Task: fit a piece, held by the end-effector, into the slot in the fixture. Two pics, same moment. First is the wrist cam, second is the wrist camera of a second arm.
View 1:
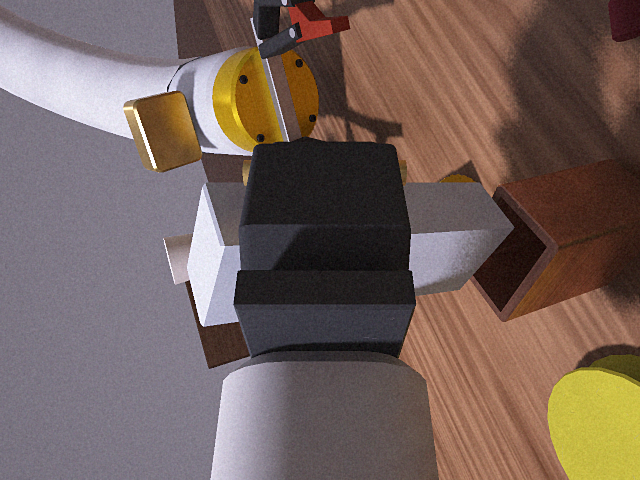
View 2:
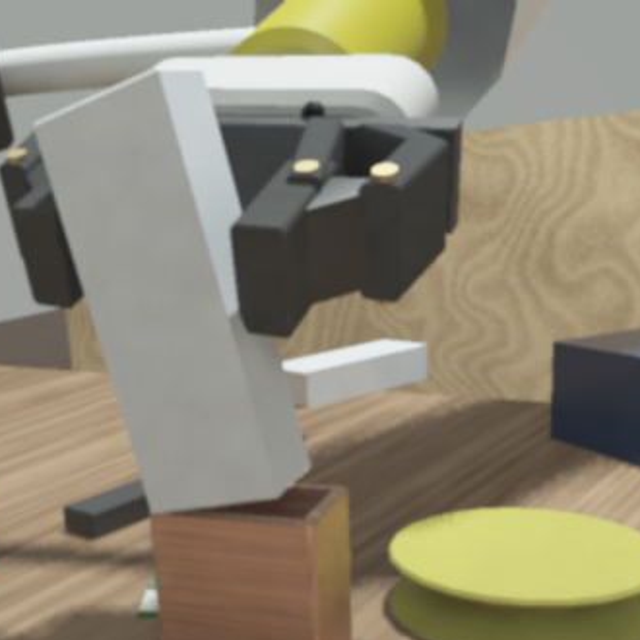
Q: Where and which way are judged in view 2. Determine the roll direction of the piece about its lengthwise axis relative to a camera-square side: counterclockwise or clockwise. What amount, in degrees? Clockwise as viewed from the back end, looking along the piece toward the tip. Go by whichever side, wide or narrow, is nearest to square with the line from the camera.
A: 29° clockwise
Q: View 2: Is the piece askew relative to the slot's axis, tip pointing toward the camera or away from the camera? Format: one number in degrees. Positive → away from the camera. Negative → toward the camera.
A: -3
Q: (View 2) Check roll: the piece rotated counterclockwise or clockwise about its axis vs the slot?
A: Clockwise
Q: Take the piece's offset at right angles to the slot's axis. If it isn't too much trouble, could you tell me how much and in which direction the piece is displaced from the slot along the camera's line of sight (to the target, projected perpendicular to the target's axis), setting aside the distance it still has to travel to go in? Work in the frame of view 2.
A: 9 mm toward the camera
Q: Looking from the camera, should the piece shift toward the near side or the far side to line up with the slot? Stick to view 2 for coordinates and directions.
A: Far side
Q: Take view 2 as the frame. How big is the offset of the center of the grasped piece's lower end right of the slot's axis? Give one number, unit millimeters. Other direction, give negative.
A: -4
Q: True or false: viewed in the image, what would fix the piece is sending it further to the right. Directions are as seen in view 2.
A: True
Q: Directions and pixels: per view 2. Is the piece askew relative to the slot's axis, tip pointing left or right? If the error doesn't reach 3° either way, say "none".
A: Right
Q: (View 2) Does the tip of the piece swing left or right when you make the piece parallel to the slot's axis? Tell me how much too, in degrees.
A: 12° left
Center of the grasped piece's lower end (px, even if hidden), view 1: (471, 238)
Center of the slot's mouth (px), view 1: (500, 256)
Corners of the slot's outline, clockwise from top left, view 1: (500, 196), (547, 246), (500, 312), (464, 264)
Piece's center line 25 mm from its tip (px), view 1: (407, 242)
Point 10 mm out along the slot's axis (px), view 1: (474, 264)
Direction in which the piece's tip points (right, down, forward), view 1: [0.88, -0.07, 0.47]
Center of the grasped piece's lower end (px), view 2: (231, 492)
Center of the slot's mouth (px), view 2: (248, 498)
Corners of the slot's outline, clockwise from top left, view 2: (163, 508), (200, 481), (332, 489), (303, 519)
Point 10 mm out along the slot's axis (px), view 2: (246, 455)
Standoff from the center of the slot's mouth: 5 mm
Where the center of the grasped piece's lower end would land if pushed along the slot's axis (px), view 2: (232, 512)
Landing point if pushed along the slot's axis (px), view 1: (482, 234)
